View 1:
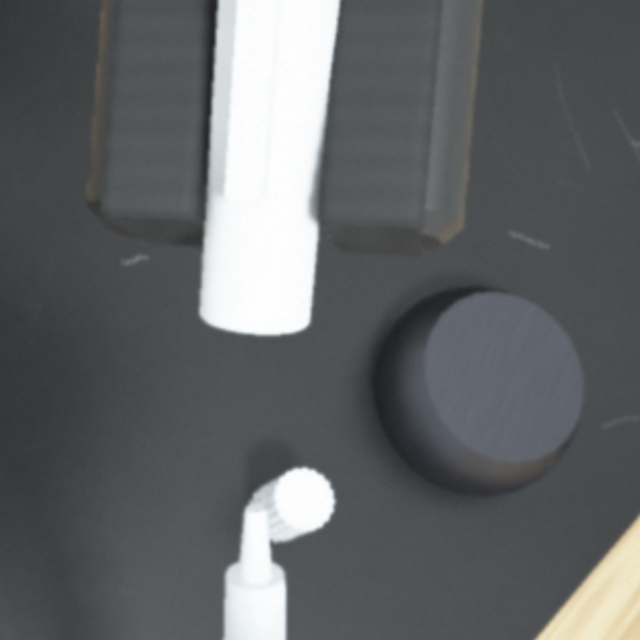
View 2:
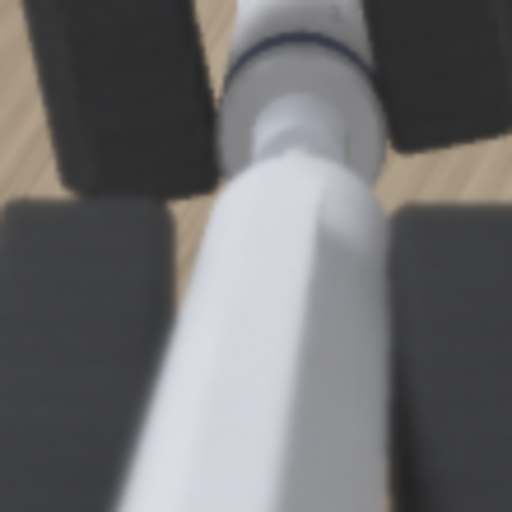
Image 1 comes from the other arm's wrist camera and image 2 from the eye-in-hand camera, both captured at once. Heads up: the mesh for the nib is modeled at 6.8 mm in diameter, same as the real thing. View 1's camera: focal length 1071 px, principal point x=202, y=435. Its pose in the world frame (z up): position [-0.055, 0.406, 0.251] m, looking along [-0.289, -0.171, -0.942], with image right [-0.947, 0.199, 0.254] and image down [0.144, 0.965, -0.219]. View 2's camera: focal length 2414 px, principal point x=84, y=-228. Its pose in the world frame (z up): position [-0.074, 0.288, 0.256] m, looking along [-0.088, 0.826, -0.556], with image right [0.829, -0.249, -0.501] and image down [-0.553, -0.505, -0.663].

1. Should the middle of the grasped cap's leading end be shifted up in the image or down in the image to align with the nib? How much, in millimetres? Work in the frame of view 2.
down, 1.5 mm
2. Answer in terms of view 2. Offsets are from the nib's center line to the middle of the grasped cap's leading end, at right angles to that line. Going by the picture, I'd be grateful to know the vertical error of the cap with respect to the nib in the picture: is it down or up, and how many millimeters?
Up, 1.5 mm
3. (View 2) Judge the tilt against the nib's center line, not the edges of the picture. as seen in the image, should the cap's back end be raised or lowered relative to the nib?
it should be raised.
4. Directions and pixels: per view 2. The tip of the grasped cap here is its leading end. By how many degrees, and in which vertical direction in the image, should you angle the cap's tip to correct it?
5° down
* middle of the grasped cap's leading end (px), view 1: x=254, y=320
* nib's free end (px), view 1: x=255, y=509
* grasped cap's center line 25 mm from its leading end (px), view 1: x=276, y=34
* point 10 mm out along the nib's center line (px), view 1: x=256, y=419
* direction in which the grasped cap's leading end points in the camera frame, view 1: [-0.06, 0.94, 0.34]
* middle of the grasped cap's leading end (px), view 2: x=299, y=245
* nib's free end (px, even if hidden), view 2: x=300, y=196
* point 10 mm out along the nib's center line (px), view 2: x=301, y=231
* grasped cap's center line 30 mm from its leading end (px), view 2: x=261, y=466
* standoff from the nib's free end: 20.7 mm
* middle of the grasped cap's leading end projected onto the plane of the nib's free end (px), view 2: x=299, y=172
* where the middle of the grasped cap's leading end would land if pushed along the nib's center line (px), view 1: x=253, y=516
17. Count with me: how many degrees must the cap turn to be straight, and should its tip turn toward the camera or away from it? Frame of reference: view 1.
4 degrees, away from the camera.
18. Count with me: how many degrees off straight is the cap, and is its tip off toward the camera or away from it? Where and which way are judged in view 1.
4 degrees, toward the camera.
